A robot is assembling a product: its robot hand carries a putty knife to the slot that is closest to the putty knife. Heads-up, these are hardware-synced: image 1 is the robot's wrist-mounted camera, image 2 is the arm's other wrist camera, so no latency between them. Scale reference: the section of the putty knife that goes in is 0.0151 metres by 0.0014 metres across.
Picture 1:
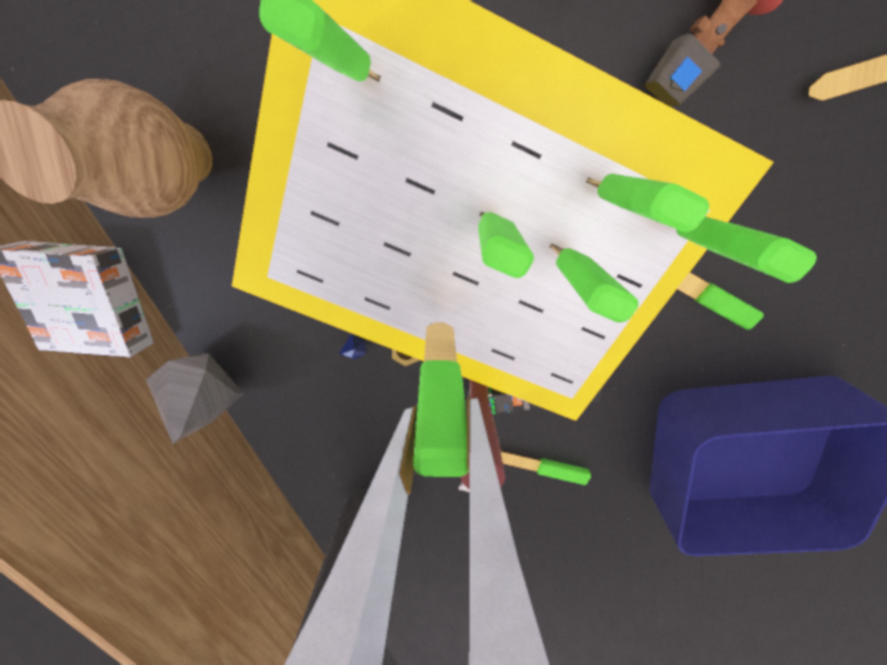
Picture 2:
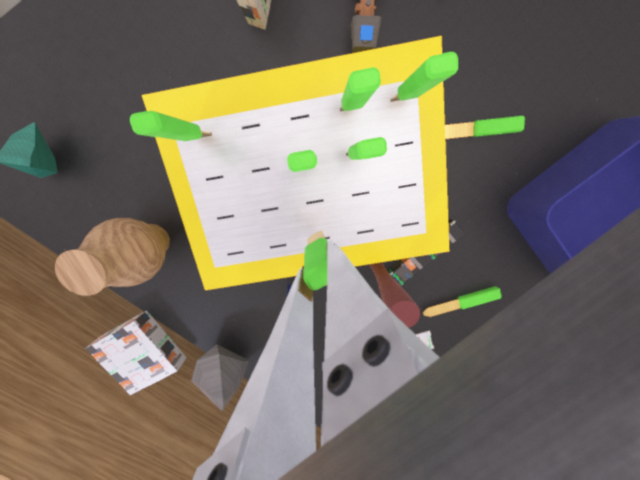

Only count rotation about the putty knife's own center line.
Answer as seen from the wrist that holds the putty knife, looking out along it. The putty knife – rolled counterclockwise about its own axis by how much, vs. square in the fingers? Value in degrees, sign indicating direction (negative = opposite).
-15

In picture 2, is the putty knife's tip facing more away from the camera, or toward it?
away
